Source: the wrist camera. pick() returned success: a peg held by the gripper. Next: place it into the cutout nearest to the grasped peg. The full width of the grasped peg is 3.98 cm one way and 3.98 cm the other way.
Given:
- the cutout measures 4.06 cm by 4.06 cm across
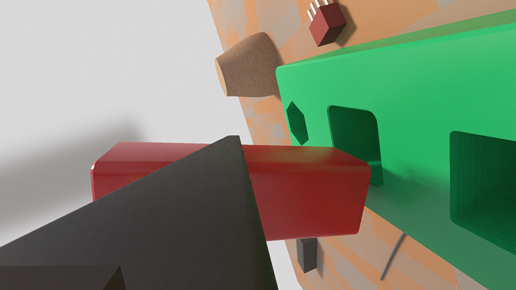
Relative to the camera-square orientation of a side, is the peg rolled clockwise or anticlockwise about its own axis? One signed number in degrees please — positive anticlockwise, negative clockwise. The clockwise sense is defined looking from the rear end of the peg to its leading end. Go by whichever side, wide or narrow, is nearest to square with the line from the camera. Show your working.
Across its leading end, its midline runs from (338,216) to (349,155)
Square to the camera, that would run from (346,220) to (341,154)
So it's rolled about 25° clockwise
Answer: -25
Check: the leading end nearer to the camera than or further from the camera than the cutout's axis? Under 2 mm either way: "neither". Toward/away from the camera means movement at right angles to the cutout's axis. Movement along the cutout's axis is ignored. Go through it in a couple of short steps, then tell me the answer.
Leading end at (343,187), cutout at (352,143)
Gap along the axis ≈ 9.5 mm
Pushed straight in, it lands at (357,181)
Its miss has a component of 11.1 px further from the camera
Scale that way ≈ 0.94 px/mm
Offset = 11.1 / 0.94 = 11.8 mm
Answer: further
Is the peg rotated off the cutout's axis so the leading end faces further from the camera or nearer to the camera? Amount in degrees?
further, 9°
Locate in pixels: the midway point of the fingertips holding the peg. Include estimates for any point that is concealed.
(235,178)
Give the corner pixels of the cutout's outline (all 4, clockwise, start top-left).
(326,105), (375,112), (383,190), (336,165)
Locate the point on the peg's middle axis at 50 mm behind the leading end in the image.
(260,188)
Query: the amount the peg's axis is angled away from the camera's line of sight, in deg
56°
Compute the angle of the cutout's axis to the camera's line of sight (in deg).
59°
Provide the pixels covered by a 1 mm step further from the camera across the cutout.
1.0
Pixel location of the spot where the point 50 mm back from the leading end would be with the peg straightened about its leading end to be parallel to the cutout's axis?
(263,219)
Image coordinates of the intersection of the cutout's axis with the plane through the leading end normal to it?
(337,149)
